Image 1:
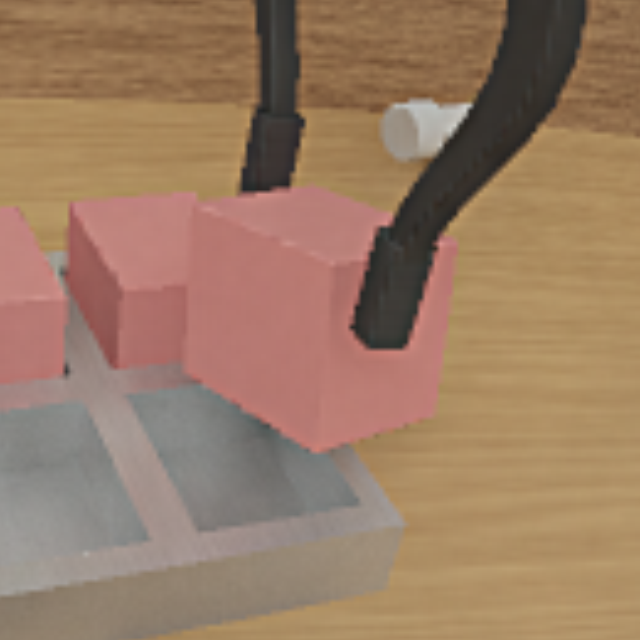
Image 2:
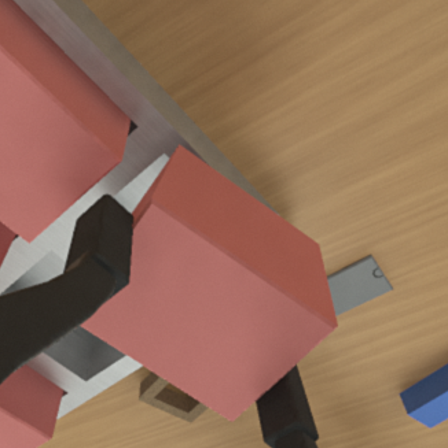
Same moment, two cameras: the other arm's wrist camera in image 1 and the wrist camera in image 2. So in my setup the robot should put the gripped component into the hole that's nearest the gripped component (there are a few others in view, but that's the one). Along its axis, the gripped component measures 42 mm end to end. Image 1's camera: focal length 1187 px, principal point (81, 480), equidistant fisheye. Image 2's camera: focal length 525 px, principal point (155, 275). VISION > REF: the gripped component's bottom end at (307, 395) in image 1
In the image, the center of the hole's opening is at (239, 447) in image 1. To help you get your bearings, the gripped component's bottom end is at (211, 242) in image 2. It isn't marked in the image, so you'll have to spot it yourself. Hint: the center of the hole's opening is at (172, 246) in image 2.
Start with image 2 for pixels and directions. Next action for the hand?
Tilt the gripped component's back end 7° right and 9° to the far side, pivoting on its leading end. Twist it 14° clockwise, as seen from its back end. Move the gripped component 12 mm left and 10 mm to the far side. Then guide it straight in.
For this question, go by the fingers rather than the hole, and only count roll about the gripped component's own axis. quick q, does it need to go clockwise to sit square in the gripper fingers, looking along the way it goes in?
yes
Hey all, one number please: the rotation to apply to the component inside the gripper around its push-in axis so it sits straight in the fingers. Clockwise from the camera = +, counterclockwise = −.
14°
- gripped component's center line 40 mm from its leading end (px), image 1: (322, 227)
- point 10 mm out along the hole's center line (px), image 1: (245, 412)
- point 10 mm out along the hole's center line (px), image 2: (172, 265)
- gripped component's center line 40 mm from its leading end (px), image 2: (196, 318)
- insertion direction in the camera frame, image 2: [0.04, -0.61, 0.79]
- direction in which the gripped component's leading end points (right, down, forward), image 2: [0.17, -0.47, 0.86]
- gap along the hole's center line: 12 mm
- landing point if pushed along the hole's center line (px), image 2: (209, 219)
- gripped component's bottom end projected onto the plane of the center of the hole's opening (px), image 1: (298, 438)
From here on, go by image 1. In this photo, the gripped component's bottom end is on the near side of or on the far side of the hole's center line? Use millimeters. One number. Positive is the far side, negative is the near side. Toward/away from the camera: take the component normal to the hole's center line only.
8
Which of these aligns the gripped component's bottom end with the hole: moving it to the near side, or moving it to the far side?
near side
